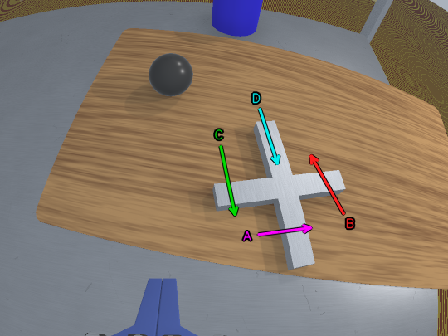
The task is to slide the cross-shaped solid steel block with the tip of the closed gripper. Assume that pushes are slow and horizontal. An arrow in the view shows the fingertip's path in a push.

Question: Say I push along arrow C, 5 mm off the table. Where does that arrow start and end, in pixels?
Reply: From (220, 146) to (234, 214)

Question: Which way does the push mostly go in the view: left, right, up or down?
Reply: down

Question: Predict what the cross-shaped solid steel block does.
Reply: It slides, and turns counterclockwise by about 30° (seen from above).
